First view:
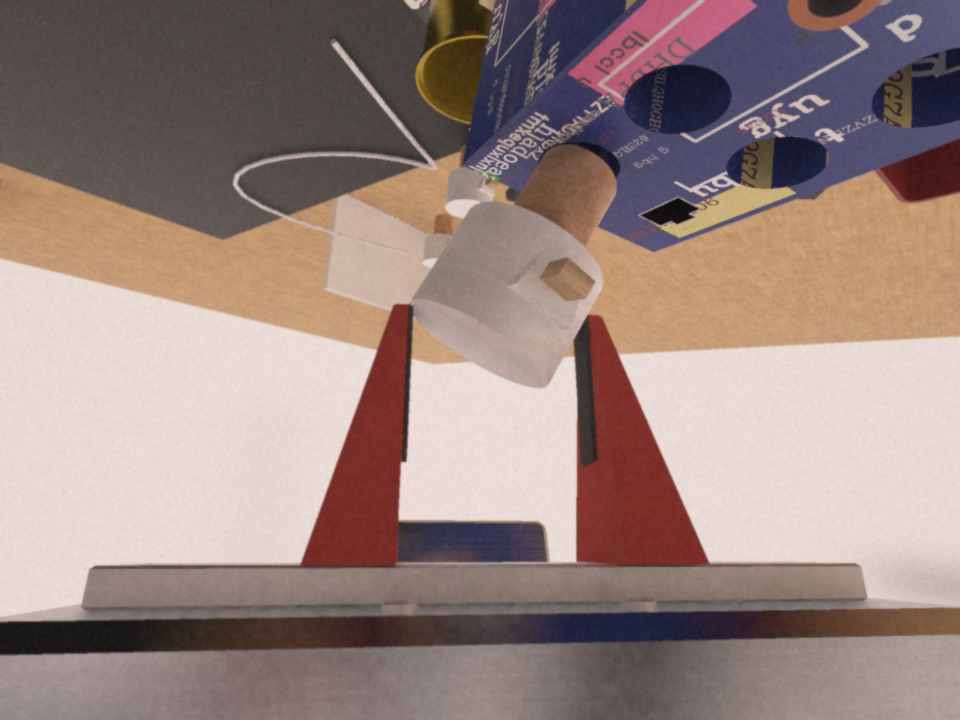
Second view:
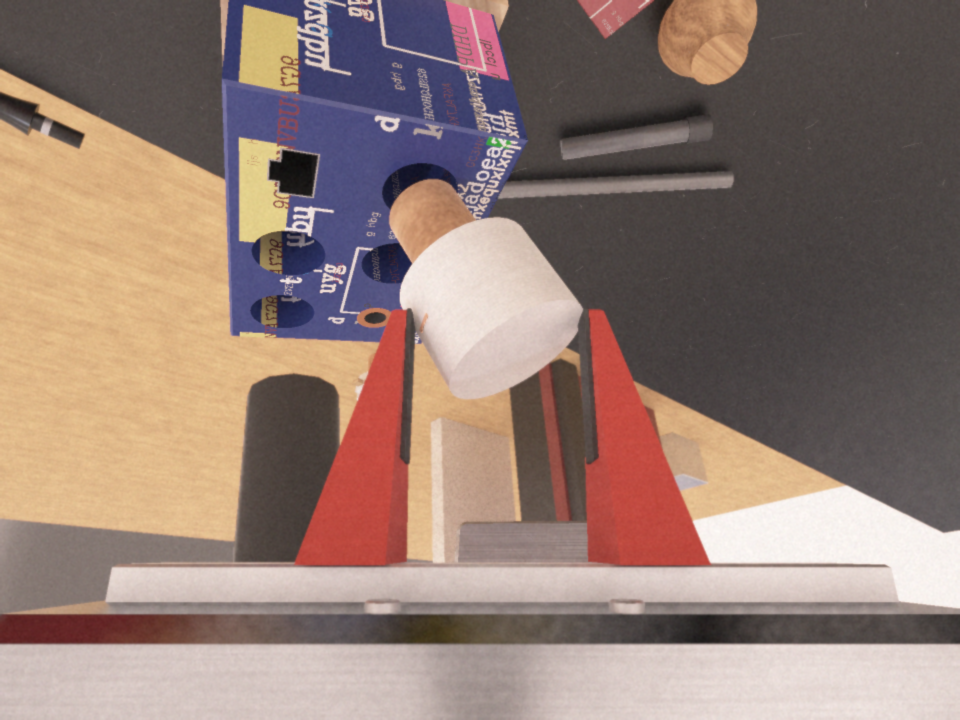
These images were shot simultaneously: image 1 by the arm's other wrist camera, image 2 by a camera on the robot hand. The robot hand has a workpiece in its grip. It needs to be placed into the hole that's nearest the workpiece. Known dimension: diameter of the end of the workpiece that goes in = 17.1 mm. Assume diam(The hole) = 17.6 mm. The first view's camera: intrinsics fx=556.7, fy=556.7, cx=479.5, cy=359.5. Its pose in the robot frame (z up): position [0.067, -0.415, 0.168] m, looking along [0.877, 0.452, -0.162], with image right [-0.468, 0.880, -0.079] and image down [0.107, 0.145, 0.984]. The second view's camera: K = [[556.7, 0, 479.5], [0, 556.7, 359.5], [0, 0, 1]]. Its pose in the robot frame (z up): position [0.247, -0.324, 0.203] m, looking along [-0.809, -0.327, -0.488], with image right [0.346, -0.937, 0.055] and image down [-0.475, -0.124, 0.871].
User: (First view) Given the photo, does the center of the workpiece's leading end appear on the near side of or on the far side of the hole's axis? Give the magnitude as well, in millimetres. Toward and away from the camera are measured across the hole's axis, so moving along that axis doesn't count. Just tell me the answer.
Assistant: near side, 1.9 mm

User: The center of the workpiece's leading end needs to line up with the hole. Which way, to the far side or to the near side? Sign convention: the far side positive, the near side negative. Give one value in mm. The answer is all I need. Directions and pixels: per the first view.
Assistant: +1.9

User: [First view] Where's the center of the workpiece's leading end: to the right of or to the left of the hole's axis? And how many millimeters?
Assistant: right, 0.6 mm

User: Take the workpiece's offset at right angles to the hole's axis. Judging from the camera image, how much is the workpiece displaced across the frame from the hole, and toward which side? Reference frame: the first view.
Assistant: 0.6 mm toward the right

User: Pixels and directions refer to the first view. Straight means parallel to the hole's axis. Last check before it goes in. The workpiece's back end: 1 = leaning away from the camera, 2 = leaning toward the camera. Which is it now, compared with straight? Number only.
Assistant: 2

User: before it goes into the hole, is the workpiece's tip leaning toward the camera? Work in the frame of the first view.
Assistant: no

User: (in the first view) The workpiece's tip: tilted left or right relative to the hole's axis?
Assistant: right

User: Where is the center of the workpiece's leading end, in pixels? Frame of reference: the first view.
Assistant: (580, 174)

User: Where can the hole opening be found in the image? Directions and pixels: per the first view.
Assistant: (578, 166)

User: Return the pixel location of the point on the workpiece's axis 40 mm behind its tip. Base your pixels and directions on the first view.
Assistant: (486, 331)

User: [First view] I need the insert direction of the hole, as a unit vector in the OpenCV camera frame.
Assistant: [0.17, -0.96, 0.21]

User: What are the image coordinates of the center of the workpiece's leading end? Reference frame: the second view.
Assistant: (422, 208)

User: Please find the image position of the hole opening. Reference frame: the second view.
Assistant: (420, 192)

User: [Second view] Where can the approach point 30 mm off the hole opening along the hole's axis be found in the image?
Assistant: (435, 301)

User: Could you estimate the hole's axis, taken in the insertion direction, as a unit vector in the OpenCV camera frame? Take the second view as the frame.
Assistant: [-0.15, -0.88, 0.45]

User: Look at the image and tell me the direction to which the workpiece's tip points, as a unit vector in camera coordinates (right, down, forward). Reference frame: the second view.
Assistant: [-0.48, -0.78, 0.41]

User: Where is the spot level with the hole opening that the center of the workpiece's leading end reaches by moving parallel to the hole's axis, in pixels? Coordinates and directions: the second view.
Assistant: (420, 199)

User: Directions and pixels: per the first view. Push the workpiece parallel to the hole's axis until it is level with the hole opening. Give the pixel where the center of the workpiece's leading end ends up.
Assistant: (582, 161)
